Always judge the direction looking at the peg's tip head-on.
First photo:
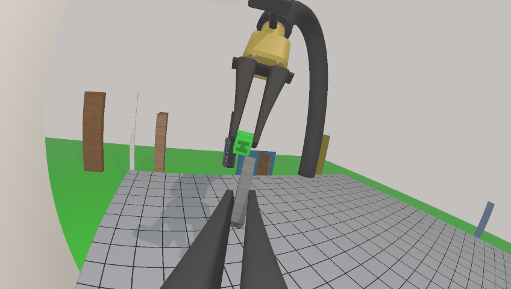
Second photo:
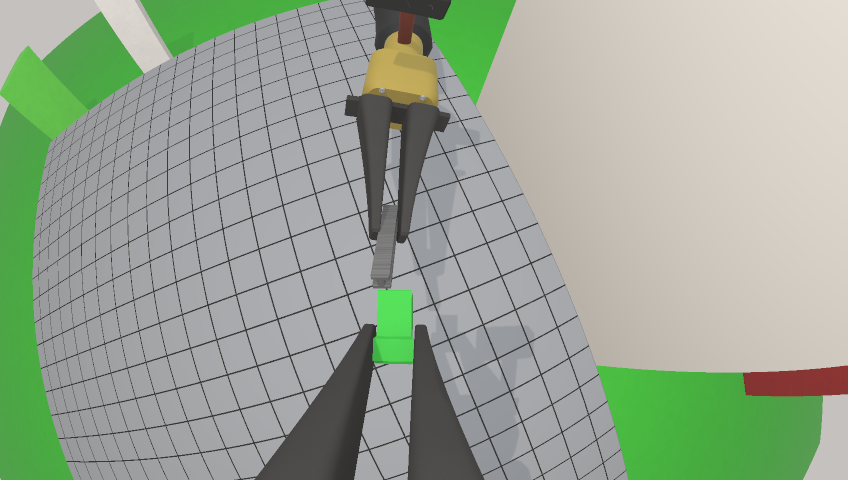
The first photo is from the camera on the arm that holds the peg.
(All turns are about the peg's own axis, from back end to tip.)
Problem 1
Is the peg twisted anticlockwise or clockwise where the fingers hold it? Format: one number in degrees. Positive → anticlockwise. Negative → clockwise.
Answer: 15
